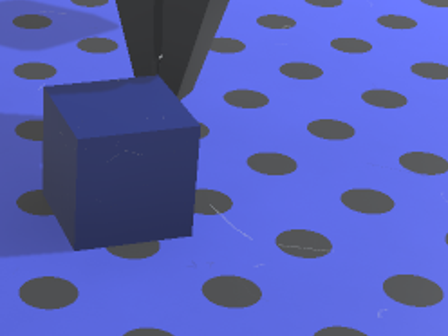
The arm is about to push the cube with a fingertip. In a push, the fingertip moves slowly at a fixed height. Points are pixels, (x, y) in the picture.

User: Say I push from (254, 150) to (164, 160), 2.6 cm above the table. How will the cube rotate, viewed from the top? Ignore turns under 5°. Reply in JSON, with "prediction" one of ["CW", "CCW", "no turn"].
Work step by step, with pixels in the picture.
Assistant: In the picture, it goes mostly left.
The center of mass is at (117, 160). Projected to the push's height, it's at (118, 143).
The push's line passes below the center of mass.
Pushing left, below the center of mass, turns it clockwise.
Answer: {"prediction": "CW"}
